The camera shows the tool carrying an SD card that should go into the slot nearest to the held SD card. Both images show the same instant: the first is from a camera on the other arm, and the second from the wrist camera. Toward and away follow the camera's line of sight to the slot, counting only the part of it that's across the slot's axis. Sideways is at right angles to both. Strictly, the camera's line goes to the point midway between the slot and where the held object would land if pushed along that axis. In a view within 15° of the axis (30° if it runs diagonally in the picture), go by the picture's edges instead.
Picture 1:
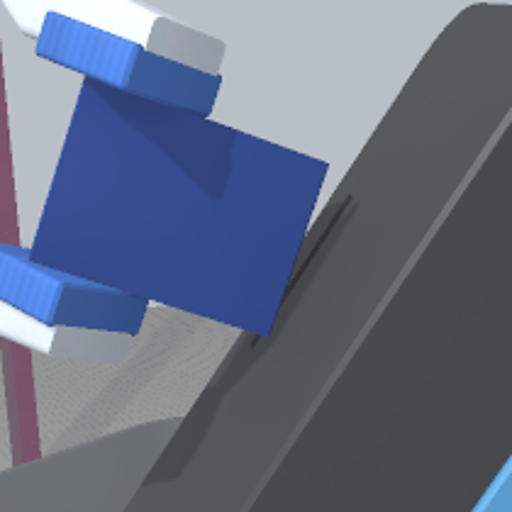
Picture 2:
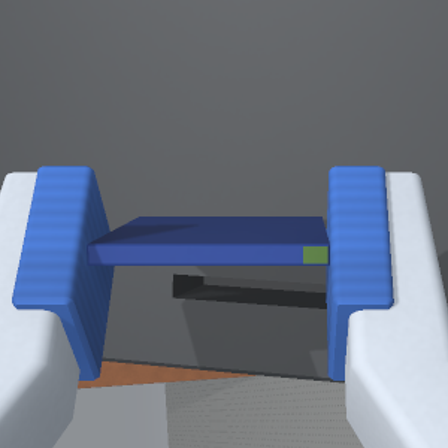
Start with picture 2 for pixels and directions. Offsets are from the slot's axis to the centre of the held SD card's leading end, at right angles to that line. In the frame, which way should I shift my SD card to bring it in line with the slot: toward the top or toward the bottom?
bottom
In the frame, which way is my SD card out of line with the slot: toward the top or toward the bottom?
top
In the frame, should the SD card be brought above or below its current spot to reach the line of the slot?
Below
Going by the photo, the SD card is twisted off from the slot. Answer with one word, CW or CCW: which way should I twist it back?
CW
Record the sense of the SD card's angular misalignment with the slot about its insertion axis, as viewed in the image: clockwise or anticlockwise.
anticlockwise
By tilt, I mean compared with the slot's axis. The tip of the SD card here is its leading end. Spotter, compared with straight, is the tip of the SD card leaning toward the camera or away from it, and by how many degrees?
Away from the camera, 13°
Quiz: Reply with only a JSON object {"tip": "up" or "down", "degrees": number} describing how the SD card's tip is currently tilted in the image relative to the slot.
{"tip": "up", "degrees": 6}
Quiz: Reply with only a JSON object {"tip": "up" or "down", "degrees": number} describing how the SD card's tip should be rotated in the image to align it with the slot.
{"tip": "down", "degrees": 6}
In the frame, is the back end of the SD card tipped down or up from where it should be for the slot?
down
